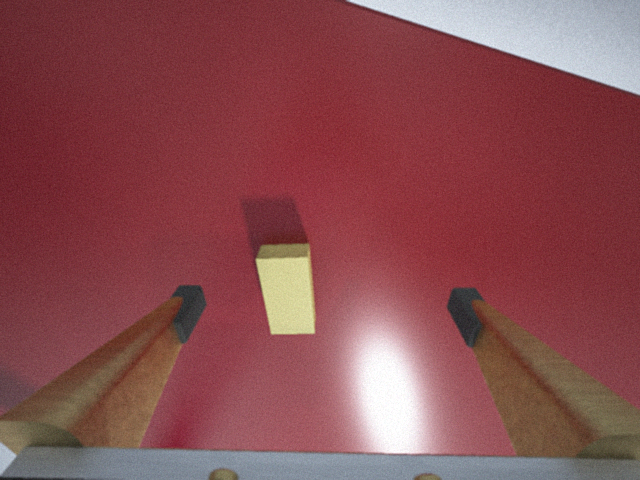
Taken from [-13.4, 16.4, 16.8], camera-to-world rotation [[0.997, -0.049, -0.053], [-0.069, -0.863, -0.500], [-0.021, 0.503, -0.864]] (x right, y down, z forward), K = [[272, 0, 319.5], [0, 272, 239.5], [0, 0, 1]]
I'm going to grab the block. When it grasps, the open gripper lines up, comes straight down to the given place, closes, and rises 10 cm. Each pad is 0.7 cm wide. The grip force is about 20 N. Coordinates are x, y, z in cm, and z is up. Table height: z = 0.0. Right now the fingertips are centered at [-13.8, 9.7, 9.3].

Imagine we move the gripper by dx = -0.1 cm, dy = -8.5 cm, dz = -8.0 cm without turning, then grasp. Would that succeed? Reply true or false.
false

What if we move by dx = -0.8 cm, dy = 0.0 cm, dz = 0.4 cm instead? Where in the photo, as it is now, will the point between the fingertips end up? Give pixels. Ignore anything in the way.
[301, 304]

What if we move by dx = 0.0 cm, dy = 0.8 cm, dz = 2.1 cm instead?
[323, 325]
